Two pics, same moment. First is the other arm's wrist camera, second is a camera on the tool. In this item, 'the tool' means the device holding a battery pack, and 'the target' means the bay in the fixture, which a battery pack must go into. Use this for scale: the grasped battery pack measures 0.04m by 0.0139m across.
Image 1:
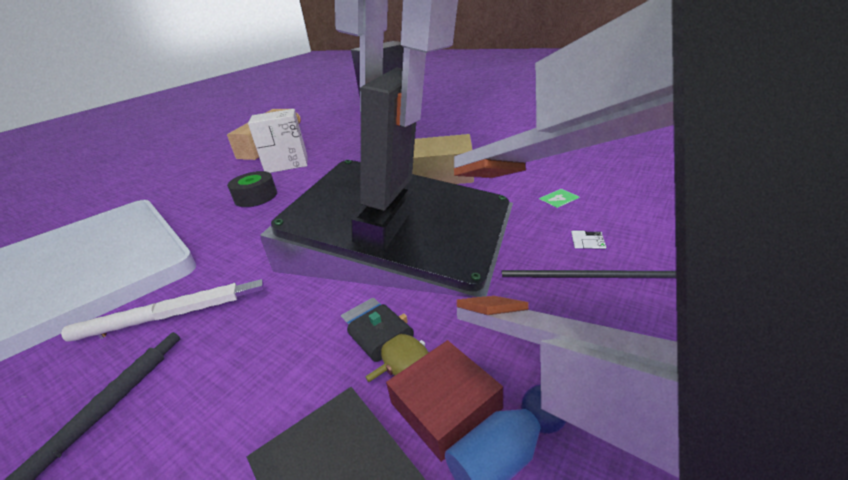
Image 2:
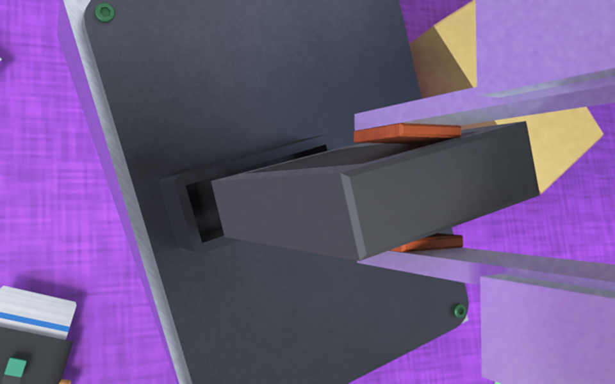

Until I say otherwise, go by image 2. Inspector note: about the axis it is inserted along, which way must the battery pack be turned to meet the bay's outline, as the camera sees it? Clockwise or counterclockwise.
counterclockwise

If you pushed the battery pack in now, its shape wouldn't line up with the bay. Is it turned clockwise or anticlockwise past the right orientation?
It's turned clockwise past it.

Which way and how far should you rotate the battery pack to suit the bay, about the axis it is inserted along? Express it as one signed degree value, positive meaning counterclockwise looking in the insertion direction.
+2.0°

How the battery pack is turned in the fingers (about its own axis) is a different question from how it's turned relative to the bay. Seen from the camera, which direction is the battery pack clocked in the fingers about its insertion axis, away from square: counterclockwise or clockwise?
counterclockwise

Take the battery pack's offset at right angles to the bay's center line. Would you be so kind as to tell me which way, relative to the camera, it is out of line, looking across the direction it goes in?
Away from the camera

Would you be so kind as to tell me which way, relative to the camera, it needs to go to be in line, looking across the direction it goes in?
Toward the camera
